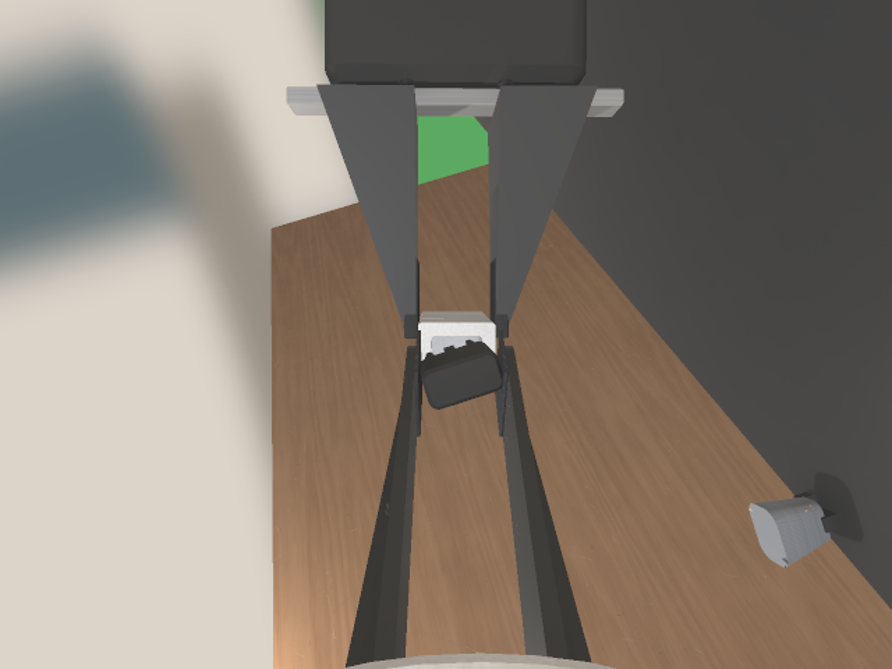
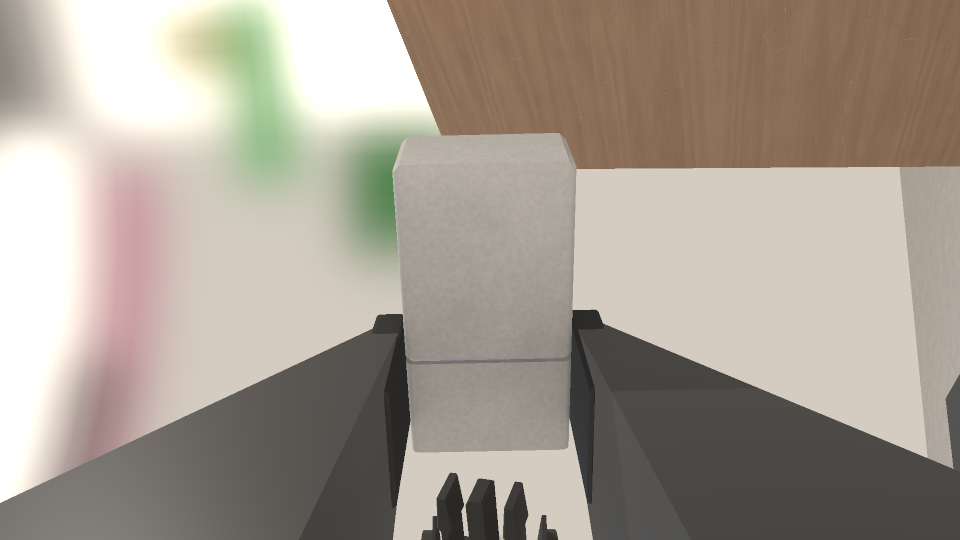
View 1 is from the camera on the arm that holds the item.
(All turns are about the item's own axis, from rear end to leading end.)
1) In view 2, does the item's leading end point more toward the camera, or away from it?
Toward
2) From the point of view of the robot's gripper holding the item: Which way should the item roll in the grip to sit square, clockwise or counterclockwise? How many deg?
Clockwise, 17 degrees
